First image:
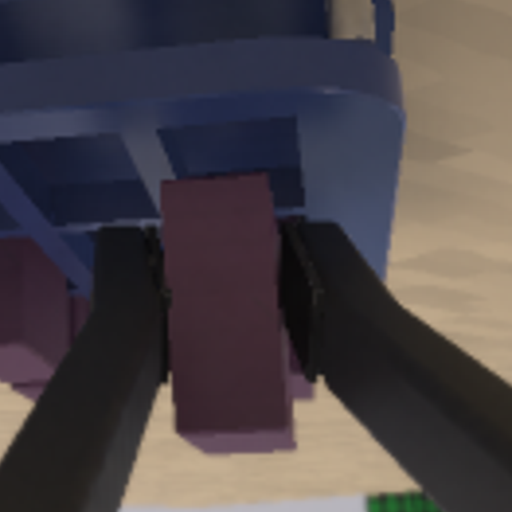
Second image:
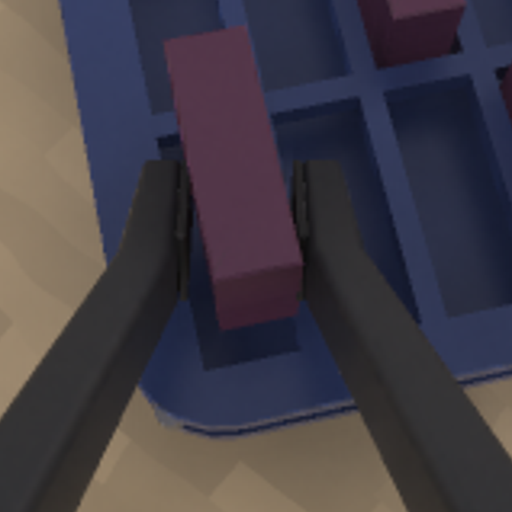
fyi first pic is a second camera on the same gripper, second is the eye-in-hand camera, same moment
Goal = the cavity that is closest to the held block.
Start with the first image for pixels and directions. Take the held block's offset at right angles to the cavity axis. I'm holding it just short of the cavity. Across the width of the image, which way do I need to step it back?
To the right.

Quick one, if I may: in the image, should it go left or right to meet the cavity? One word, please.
right

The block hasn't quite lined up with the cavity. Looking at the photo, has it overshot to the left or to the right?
It has overshot to the left.

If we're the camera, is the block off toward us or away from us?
away from us

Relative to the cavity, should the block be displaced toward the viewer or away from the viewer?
Toward the viewer

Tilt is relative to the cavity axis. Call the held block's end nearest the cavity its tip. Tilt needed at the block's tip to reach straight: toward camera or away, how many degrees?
Away, 2°

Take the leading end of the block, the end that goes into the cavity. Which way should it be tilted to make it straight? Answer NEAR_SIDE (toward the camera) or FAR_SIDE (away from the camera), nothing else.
FAR_SIDE
